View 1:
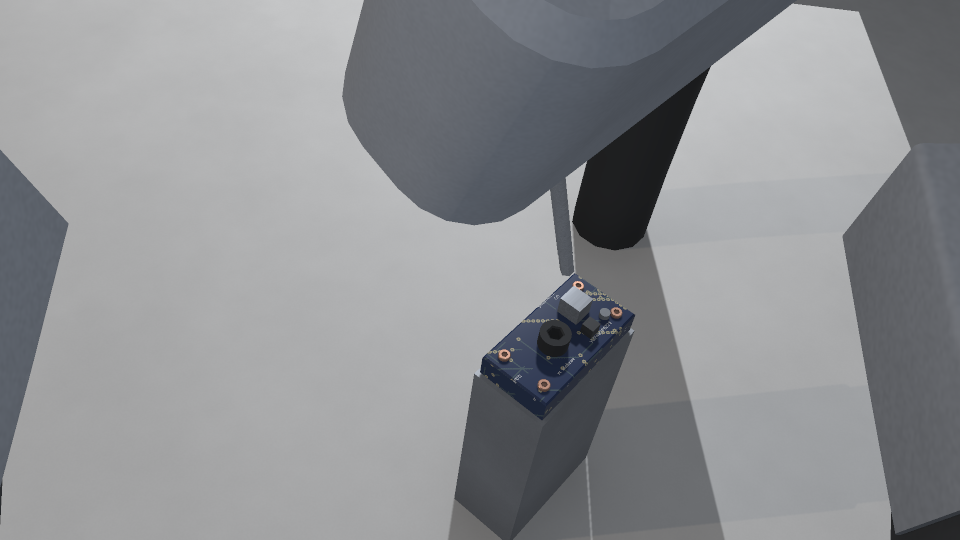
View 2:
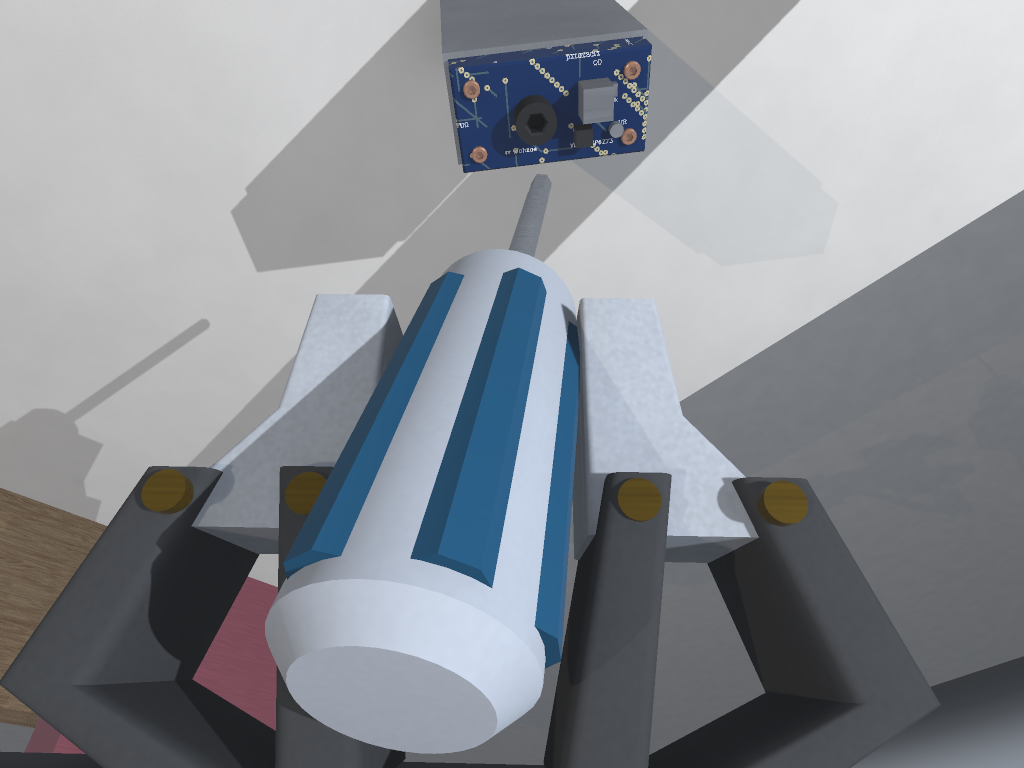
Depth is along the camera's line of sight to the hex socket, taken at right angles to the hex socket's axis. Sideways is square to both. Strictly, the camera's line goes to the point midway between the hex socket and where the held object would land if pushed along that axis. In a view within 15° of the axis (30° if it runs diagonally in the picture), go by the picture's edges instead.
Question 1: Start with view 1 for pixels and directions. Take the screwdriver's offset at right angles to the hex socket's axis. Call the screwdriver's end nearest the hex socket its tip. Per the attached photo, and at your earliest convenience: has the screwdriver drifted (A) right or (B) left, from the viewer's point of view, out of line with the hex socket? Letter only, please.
B
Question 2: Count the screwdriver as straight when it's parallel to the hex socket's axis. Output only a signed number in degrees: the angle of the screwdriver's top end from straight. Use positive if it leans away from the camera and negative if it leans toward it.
-9
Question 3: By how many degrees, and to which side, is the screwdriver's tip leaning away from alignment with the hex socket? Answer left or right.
12 degrees, right
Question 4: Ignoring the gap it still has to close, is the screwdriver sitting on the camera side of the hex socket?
Yes
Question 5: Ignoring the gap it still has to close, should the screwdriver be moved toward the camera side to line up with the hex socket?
No
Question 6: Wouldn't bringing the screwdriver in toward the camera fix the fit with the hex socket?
No
